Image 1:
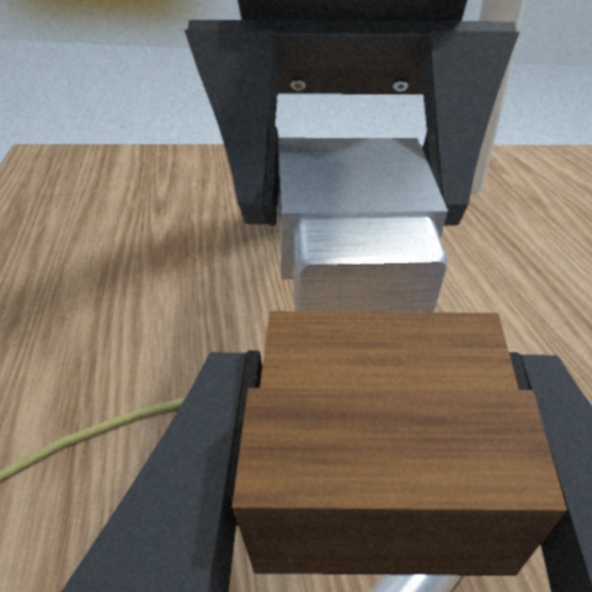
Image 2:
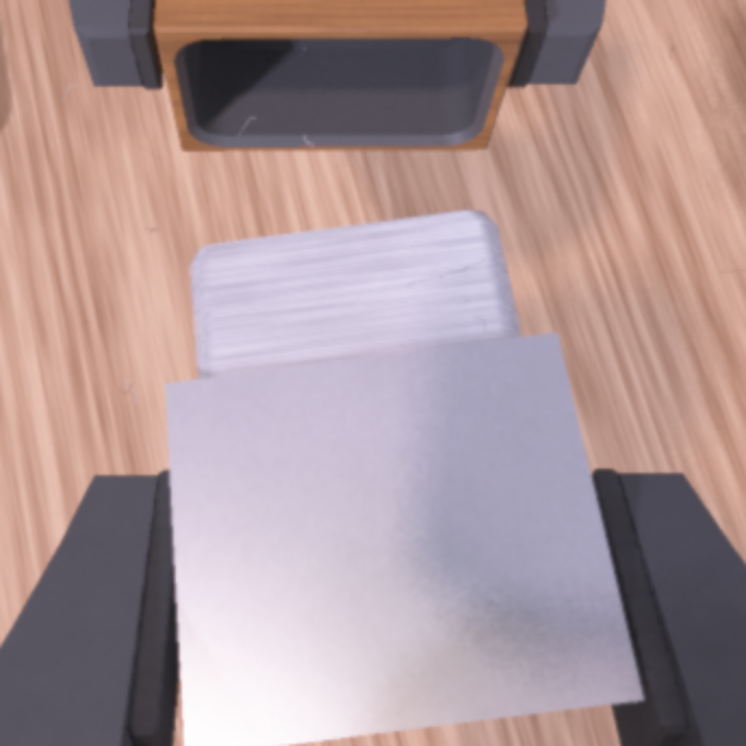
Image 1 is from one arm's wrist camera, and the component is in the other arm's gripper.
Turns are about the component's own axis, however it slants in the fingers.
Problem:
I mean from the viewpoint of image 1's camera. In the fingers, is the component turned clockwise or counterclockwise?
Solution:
clockwise

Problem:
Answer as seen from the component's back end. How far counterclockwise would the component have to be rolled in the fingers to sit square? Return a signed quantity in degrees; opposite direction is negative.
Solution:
-3.8
